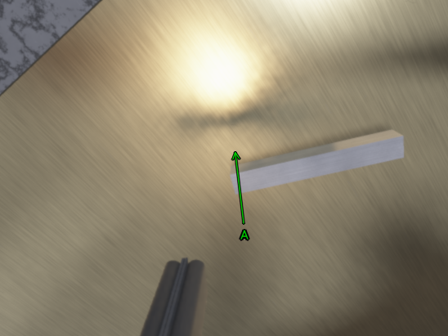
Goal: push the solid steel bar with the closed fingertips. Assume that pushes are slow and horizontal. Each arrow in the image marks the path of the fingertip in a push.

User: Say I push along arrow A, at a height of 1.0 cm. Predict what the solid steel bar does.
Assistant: It slides, and turns clockwise by about 25° (seen from above).
